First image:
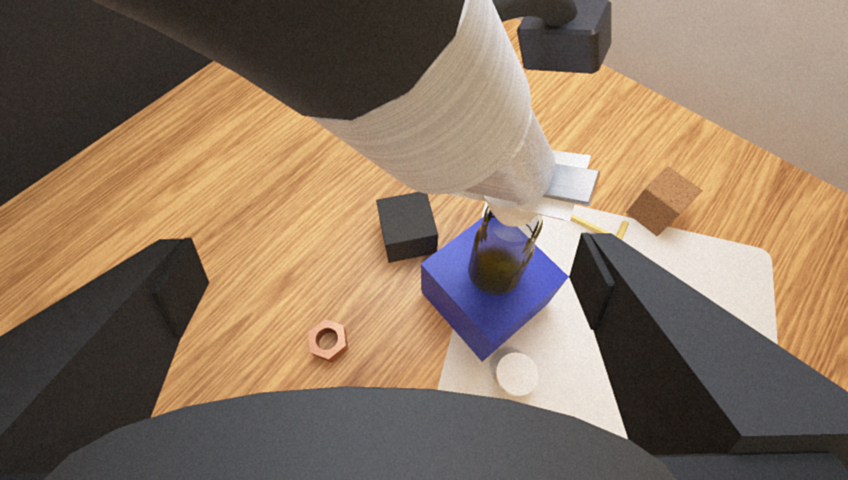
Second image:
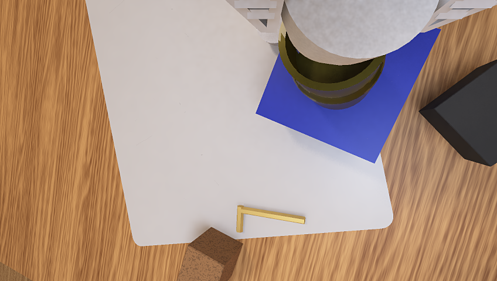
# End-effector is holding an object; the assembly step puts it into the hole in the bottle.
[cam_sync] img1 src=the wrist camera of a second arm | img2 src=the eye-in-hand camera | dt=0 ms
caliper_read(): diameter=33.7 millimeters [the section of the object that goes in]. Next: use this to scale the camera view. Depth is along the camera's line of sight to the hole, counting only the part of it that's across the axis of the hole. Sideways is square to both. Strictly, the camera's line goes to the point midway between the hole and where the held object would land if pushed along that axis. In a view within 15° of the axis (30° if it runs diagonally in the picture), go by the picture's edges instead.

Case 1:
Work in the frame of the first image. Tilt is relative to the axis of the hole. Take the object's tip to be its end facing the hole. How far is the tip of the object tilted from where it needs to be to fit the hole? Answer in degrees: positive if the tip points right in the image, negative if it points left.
+19.5°
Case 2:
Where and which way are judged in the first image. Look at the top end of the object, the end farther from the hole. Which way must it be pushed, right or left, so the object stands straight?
Right
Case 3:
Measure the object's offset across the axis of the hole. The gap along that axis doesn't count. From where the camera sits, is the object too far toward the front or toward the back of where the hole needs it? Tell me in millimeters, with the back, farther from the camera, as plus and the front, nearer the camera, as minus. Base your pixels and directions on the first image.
-1.0 mm
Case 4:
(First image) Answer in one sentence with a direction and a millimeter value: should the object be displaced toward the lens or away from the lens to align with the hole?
It should be displaced 1.0 mm away from the lens.
